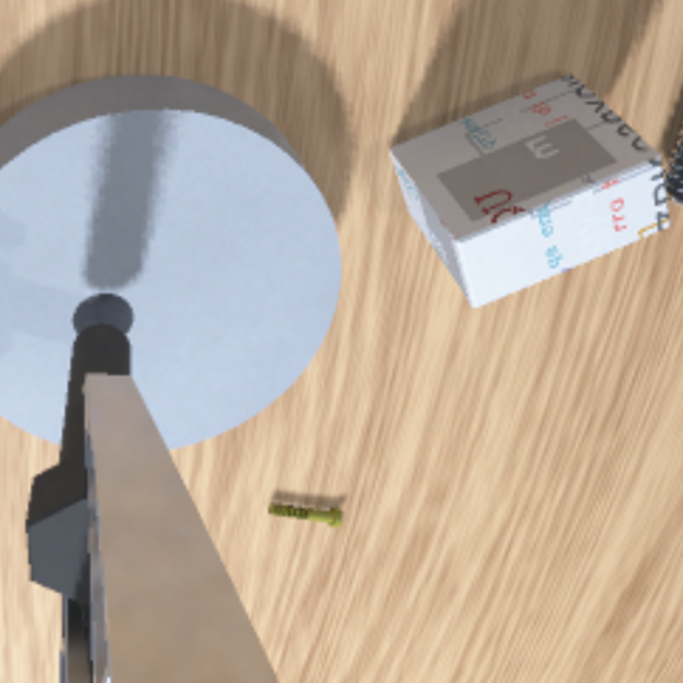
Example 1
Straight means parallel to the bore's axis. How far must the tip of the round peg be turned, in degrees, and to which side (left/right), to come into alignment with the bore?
6.4 degrees, left
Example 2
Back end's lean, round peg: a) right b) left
b
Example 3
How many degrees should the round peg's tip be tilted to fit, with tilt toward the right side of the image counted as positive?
-6.4°
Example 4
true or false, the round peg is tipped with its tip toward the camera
false
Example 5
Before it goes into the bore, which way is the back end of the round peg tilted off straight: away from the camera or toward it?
The back end is tilted 11.9° toward the camera.
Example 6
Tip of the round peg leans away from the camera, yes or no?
Yes
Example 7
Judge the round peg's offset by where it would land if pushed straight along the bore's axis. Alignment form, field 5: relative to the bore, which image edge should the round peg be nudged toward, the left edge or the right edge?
Right edge
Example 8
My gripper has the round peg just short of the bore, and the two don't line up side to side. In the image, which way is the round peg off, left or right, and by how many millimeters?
Left, 1.5 mm
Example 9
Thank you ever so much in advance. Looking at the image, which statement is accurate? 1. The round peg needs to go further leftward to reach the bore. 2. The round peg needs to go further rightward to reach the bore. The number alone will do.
2
